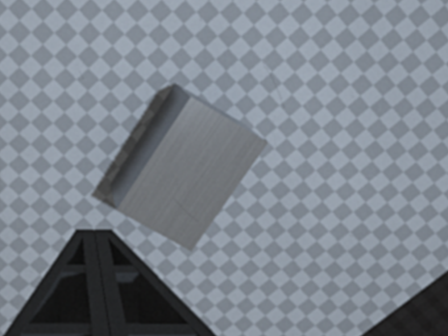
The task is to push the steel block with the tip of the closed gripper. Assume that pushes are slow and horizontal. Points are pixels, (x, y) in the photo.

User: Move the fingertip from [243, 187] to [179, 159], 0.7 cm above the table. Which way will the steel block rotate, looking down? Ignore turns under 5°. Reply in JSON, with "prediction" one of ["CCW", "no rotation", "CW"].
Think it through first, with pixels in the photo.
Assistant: In the photo, it goes mostly left.
The center of mass is at [183, 164]. Projected to the push's height, it's at [178, 158].
The push's line passes through the center of mass.
Pushing left, through the center of mass, slides it with almost no turn.
Answer: {"prediction": "no rotation"}
